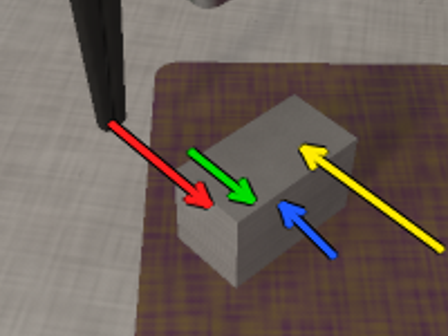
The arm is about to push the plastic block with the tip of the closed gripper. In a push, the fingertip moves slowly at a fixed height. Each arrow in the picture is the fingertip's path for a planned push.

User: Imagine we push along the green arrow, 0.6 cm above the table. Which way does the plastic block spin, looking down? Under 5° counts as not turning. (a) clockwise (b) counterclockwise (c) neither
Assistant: c
